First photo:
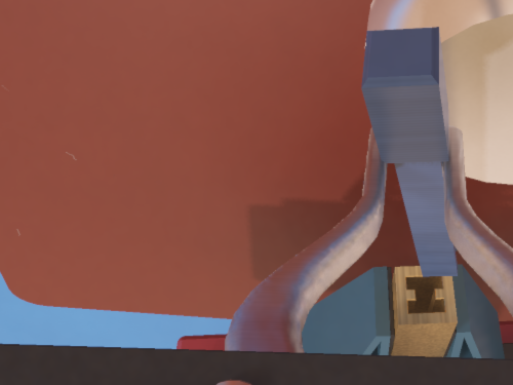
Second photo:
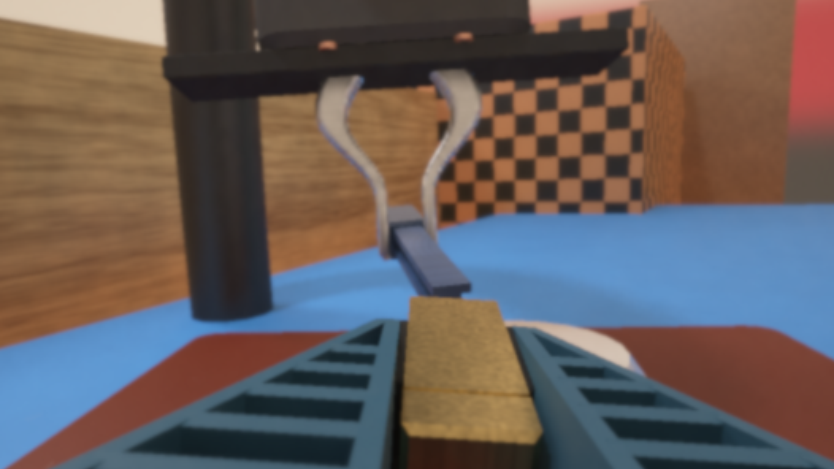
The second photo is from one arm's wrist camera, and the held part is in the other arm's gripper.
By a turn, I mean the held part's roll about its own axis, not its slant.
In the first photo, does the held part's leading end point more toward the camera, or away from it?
Away
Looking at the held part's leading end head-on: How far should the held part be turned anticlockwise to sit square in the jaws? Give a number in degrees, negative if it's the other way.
0.0
